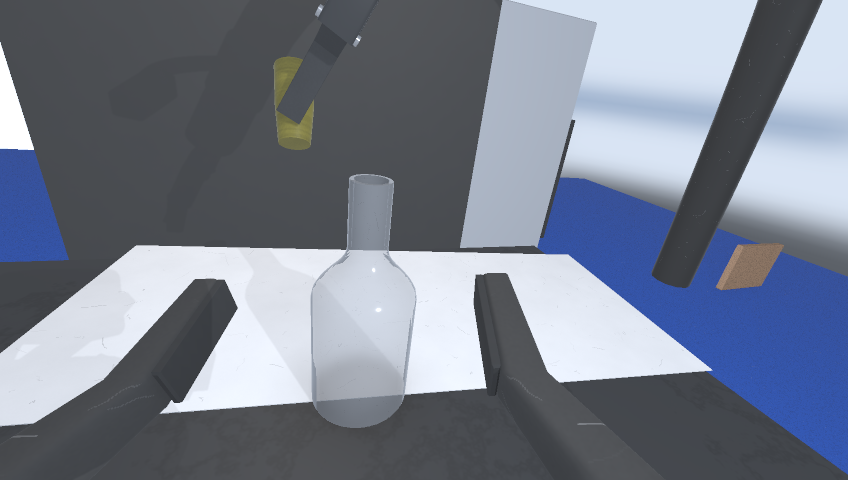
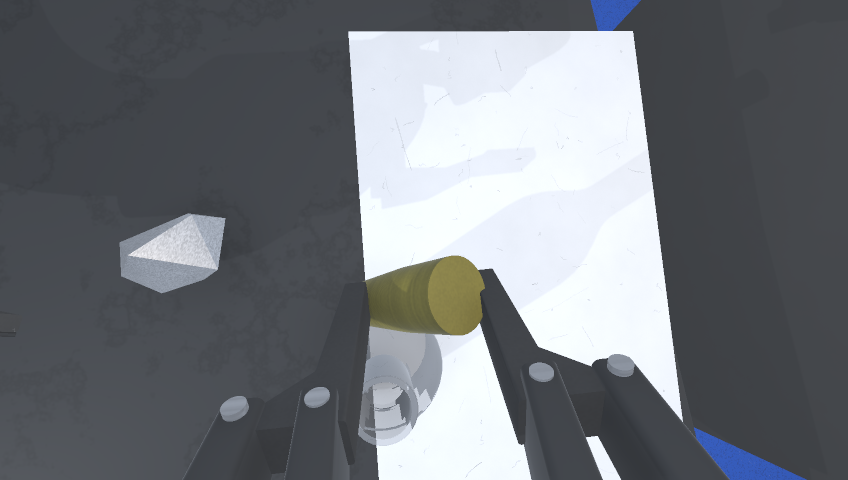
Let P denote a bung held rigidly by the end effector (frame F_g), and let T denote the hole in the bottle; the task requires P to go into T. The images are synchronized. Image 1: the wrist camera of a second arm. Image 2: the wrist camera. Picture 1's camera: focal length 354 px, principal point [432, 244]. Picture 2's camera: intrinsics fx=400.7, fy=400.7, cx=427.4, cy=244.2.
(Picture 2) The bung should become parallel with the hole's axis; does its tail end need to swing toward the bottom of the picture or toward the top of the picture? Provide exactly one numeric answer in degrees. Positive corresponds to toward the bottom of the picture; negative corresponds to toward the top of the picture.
5
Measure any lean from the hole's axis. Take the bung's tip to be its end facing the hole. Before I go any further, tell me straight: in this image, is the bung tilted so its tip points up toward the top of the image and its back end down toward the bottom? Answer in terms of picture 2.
No
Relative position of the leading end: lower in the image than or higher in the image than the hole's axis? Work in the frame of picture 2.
higher
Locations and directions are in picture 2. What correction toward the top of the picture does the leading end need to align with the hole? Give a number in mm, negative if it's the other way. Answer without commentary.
-40.0
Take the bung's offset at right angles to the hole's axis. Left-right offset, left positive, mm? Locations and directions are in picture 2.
4.7 mm
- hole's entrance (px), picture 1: [371, 179]
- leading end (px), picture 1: [294, 143]
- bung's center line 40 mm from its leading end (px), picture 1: [294, 71]
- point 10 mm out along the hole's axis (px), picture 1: [372, 161]
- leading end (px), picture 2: [372, 302]
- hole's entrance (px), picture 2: [384, 410]
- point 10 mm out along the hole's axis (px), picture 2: [384, 420]
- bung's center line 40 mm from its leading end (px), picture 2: [454, 295]
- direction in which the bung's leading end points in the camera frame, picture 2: [-0.63, 0.16, 0.76]
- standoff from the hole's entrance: 16.1 mm
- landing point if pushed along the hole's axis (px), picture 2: [372, 300]
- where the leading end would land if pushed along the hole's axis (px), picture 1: [295, 174]
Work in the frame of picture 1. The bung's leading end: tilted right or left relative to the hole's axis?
right
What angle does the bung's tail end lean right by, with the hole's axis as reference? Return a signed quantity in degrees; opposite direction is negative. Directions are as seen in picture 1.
-2
